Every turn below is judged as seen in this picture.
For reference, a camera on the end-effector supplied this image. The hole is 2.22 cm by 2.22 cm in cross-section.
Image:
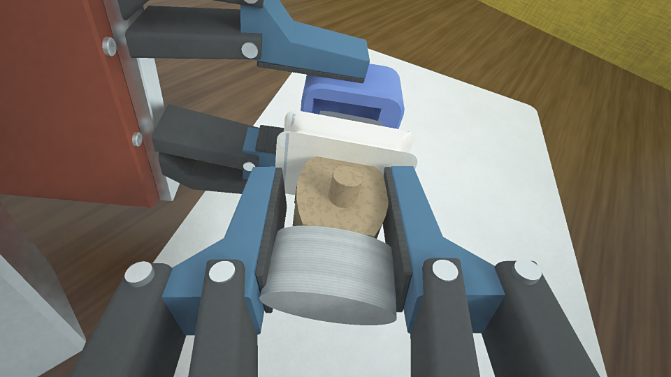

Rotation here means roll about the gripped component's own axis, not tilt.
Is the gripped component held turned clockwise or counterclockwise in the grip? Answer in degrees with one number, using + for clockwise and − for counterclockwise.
+9
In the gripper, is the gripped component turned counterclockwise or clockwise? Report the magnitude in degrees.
9 deg clockwise
